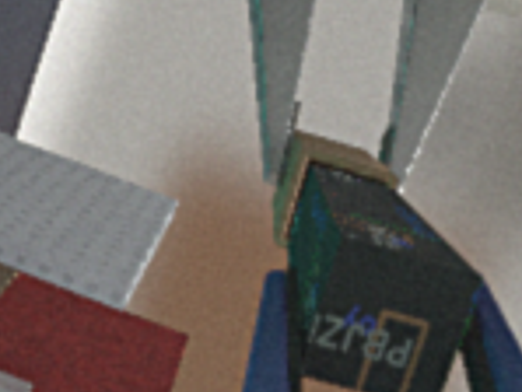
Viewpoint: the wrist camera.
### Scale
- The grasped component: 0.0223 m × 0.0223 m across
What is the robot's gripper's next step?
It's lined up and straight, so push it straight in.
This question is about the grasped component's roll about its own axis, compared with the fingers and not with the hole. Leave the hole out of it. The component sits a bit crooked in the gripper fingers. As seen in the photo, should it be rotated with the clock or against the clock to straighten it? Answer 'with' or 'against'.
against
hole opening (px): [336, 210]
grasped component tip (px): [340, 218]
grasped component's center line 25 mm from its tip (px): [348, 235]
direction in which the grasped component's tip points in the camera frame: [0.00, -0.19, 0.98]
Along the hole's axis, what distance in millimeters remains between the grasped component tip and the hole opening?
Unclear when looking along the axis: probably 4 to 30 mm. A side view would settle it.
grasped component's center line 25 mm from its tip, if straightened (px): [348, 235]
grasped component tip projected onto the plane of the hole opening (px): [336, 210]
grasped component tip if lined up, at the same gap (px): [340, 218]
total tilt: 0.3 deg
